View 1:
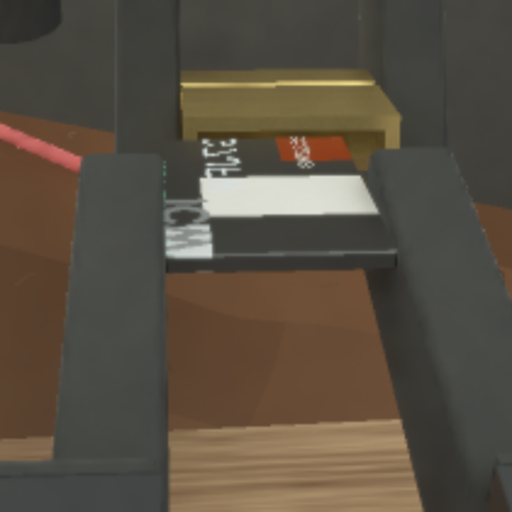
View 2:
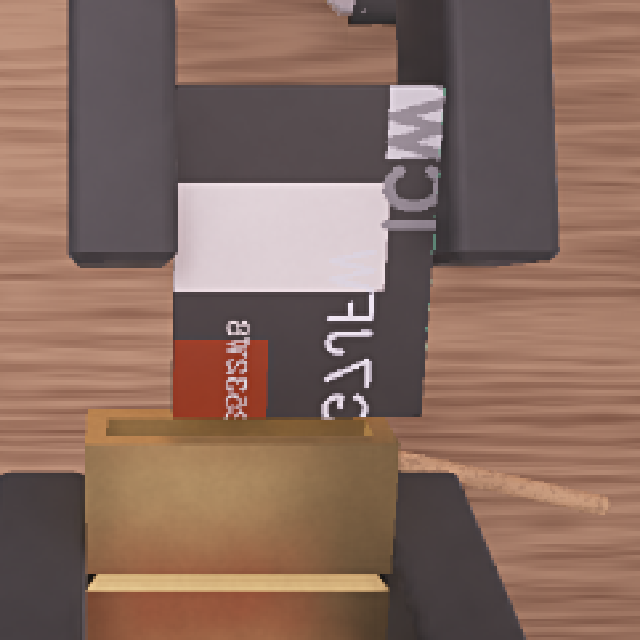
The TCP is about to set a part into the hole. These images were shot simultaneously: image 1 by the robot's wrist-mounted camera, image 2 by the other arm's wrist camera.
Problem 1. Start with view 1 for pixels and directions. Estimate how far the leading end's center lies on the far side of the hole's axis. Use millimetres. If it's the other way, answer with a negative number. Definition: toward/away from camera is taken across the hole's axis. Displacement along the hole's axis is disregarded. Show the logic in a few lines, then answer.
View 1: leading end at (252, 145), hole at (291, 144)
View 2: leading end at (295, 414), hole at (238, 426)
Let g be the gap along the axis, d the offset away from view 1's camera, and s the offset to the right in view 1
s ≈ -5.1 mm
In view 1 it looks -1.6 mm out along the axis: 0.37 g + 0.93 d + 0.05 s = -1.6
In view 2 it looks 1.5 mm out along the axis: 0.9 g + 0.39 d - 0.18 s = 1.5
Solving: g = 1.5 mm, d = -2.1 mm
Answer: -2.1
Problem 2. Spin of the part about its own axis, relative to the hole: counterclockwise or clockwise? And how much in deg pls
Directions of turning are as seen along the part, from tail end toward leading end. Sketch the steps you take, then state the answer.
Across its leading end, its midline runs from (164, 147) to (341, 143)
Matched to the hole, that would run from (164, 146) to (341, 144)
So it's rolled about 1° counterclockwise
Answer: counterclockwise, 1°
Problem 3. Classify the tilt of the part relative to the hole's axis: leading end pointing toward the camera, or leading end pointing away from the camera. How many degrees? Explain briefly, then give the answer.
If it were straight, the part would be seen about 21° from end-on
It's seen about 22° from end-on
Its tail end leans 22 - 21 = 1° away from the camera, so its leading end points toward the camera
Answer: toward, 1°
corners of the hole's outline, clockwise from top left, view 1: (197, 131), (385, 130), (384, 156), (197, 158)
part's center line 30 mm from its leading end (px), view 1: (279, 253)
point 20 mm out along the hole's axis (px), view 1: (314, 205)
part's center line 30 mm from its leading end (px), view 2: (308, 106)
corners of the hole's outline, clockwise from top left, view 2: (107, 417), (365, 417), (373, 435), (106, 435)
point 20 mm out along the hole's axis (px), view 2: (244, 229)
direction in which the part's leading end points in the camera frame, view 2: [0.00, 0.97, 0.24]
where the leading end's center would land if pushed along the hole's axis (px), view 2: (294, 428)
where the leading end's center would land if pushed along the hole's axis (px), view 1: (251, 141)
